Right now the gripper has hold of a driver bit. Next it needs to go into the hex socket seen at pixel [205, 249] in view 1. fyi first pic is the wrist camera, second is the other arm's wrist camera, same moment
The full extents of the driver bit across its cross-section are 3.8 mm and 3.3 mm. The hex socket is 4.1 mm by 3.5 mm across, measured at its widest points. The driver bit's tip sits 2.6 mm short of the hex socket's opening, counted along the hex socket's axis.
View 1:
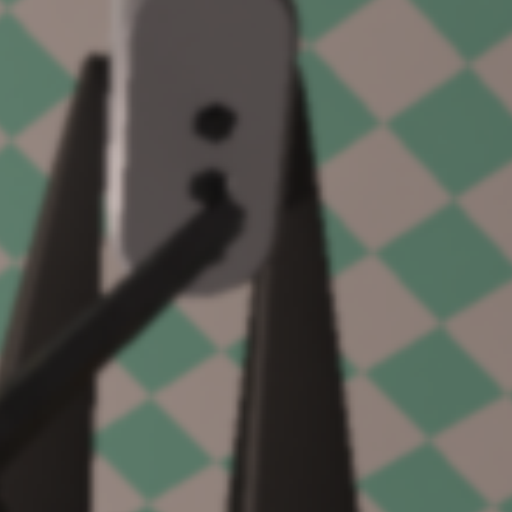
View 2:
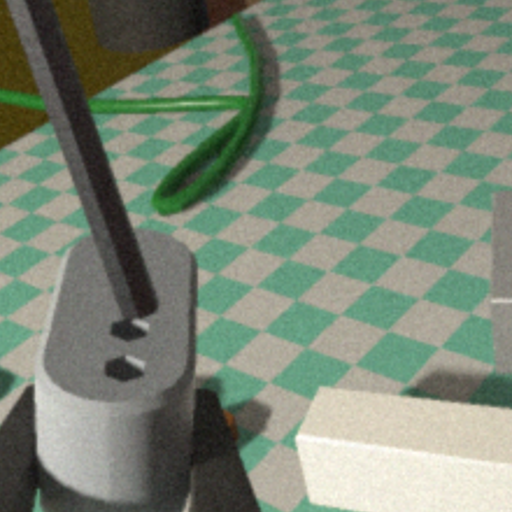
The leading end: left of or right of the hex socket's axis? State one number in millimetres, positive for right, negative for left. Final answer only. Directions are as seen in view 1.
+2
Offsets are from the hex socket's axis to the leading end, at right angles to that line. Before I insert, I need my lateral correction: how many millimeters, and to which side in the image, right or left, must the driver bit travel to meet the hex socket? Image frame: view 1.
2 mm, left
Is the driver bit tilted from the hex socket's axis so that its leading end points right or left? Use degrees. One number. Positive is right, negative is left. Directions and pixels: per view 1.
+18
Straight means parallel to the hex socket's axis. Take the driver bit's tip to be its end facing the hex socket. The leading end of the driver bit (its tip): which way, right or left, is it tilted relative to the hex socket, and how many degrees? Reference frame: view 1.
Right, 18°
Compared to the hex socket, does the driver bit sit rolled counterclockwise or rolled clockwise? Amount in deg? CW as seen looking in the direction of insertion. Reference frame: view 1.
0 degrees
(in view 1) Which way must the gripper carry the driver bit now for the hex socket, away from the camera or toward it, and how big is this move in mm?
Away from the camera, 5 mm.
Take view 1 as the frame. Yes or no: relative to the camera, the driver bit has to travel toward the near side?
No
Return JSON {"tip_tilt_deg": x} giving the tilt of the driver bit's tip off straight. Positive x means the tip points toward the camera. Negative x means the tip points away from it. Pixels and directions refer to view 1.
{"tip_tilt_deg": -19}
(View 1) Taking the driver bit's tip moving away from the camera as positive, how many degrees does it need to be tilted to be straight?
-19°
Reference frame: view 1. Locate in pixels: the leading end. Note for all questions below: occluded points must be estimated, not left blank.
(226, 217)
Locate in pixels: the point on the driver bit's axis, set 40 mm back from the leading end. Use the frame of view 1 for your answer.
(53, 377)
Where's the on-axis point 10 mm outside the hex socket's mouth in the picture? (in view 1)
(213, 317)
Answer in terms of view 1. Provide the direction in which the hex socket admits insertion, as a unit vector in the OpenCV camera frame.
[-0.05, -0.47, 0.88]
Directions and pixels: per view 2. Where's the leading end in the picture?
(142, 313)
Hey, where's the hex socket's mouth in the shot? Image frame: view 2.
(124, 368)
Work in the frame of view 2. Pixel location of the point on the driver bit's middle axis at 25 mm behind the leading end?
(48, 54)
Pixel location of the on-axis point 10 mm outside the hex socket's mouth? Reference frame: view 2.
(125, 272)
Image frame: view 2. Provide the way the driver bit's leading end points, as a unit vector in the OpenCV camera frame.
[0.30, 0.93, 0.21]
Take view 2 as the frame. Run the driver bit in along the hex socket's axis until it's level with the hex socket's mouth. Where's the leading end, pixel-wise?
(141, 337)
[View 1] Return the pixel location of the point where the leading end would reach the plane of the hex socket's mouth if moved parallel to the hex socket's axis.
(224, 200)
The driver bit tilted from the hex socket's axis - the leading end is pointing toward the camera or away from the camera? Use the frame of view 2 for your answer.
toward
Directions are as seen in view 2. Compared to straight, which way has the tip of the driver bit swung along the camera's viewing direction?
Toward the camera
